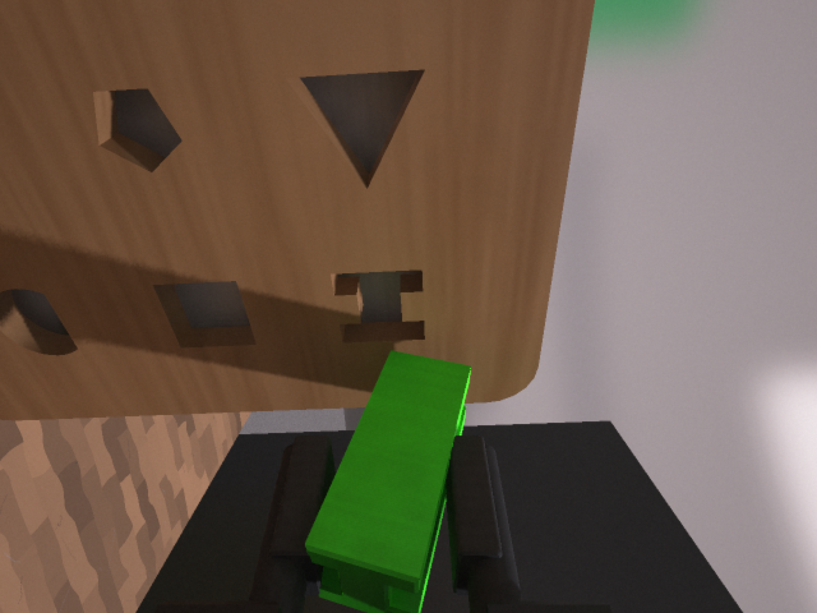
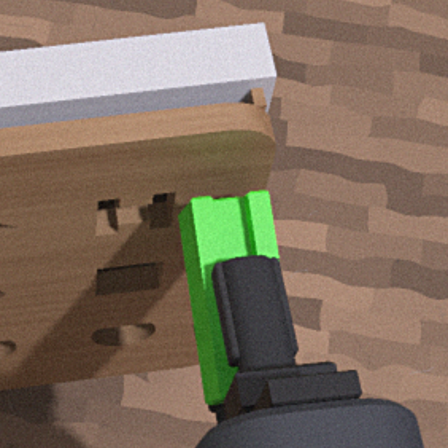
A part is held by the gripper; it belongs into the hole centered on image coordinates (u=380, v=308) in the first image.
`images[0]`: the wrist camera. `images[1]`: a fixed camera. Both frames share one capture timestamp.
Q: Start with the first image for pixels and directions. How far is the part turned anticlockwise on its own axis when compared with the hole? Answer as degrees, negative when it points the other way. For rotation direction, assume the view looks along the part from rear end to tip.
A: -3
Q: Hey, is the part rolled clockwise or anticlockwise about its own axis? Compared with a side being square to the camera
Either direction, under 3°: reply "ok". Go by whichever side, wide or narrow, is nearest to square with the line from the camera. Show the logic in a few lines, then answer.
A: Across its tip, its midline runs from [394, 377] to [465, 391]
Square to the camera, that would run from [395, 372] to [464, 396]
So it's rolled about 11° anticlockwise
Answer: anticlockwise
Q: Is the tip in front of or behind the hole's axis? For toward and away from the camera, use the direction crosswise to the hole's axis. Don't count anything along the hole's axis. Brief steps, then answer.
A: The first image: tip at [429, 384], hole at [380, 308]
The second image: tip at [221, 201], hole at [135, 214]
Let g be the gap along the axis, d the offset away from the first image's camera, and s the offset to the right in the first image
s ≈ 12.0 mm
In the first image it looks 18.5 mm out along the axis: 0.61 g + 0.79 d - 0.07 s = 18.5
In the second image it looks 0.6 mm out along the axis: 0.9 g + 0.07 d - 0.43 s = 0.6
Solving: g = 4.8 mm, d = 20.8 mm
Answer: behind
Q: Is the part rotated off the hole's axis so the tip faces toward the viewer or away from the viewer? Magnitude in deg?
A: toward, 1°
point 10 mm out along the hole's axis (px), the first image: [378, 336]
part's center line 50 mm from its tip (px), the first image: [363, 587]
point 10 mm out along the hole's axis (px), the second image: [141, 248]
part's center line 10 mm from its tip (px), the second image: [227, 239]
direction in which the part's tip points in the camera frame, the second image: [-0.12, -0.97, 0.21]
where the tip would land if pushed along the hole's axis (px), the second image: [218, 185]
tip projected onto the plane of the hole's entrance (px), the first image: [428, 371]
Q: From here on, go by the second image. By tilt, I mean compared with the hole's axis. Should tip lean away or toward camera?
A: away
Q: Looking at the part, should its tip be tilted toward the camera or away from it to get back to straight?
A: away
